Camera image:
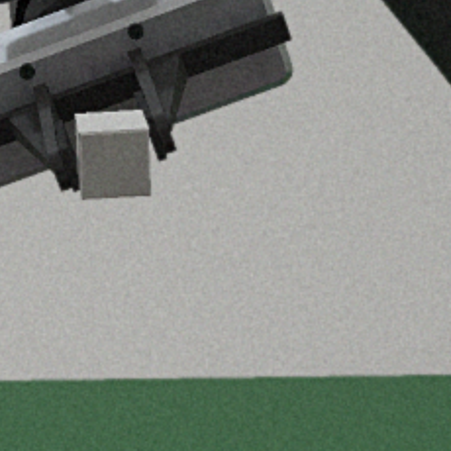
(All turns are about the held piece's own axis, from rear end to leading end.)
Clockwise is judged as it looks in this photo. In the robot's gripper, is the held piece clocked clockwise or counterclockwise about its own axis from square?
Clockwise
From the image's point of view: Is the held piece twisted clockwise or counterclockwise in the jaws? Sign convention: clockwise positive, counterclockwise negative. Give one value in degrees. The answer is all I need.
17.0
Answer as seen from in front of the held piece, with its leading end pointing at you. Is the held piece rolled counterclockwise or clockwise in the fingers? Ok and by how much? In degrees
Clockwise, 17.0°
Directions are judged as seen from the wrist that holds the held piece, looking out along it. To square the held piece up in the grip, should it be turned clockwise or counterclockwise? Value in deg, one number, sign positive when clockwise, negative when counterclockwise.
17.0
